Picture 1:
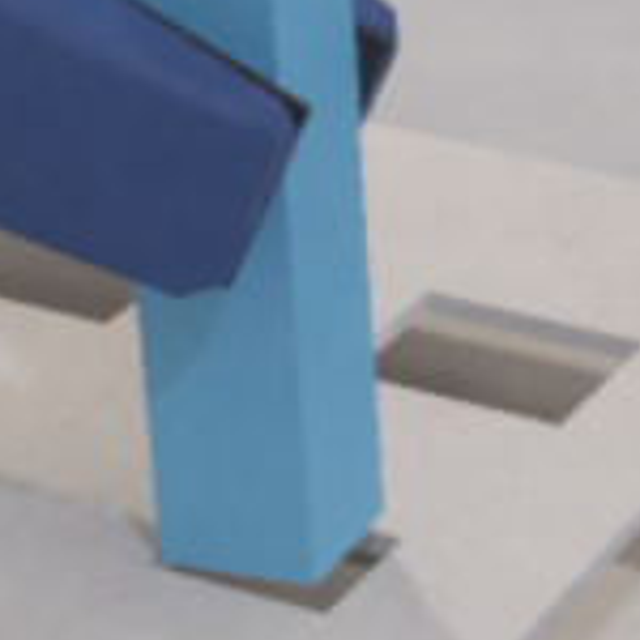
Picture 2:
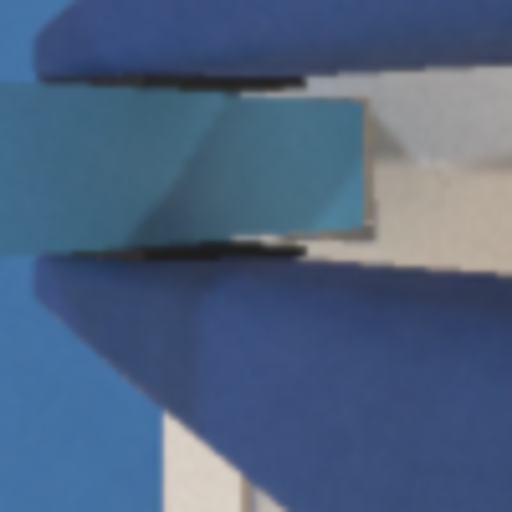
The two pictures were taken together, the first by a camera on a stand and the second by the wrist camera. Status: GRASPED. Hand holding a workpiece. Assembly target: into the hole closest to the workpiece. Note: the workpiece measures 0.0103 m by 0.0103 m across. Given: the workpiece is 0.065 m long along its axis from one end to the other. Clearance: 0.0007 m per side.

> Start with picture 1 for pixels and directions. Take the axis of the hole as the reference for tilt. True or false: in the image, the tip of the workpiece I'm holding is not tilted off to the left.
True
